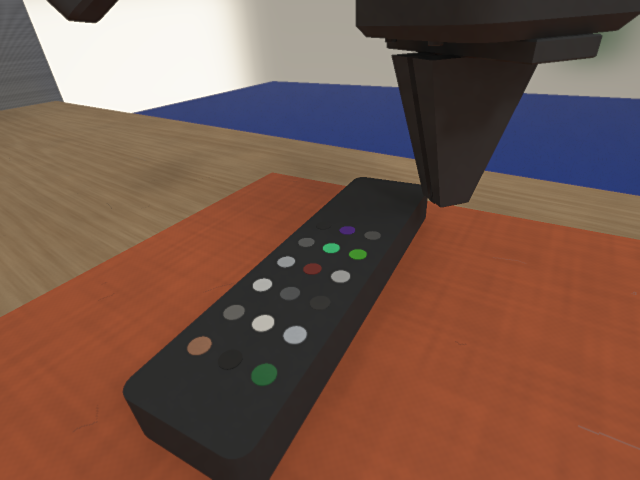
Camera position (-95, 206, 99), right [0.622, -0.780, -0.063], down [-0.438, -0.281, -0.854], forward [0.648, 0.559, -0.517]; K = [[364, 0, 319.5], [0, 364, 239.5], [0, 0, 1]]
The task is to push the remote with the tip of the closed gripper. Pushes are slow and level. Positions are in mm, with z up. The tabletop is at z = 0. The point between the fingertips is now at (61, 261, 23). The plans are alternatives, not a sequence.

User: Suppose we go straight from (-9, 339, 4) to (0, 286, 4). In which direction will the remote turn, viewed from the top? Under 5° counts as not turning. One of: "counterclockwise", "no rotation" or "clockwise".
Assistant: no rotation

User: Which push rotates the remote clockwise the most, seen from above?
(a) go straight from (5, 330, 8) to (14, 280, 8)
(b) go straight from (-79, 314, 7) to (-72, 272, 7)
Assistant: (a)

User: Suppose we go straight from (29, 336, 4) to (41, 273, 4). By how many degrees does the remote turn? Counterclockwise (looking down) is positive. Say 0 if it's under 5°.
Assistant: -32

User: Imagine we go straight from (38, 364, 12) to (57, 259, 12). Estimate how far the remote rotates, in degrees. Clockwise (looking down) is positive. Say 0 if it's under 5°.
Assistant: 38

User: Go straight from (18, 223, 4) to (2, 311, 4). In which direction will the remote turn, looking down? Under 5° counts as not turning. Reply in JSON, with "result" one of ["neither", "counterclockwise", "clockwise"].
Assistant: {"result": "counterclockwise"}

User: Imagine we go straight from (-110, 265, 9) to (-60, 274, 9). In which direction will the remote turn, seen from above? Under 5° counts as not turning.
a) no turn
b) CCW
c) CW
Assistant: a

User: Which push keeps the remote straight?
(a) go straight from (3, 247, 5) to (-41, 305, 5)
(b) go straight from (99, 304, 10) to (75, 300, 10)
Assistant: (b)

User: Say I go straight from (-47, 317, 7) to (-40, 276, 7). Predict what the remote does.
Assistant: It slides, and turns counterclockwise by about 20° (seen from above).

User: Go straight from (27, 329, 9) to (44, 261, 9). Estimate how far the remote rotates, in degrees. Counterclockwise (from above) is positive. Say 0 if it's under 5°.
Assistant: -38

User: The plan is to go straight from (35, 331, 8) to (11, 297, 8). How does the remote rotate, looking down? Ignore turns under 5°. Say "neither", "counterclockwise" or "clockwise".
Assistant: clockwise
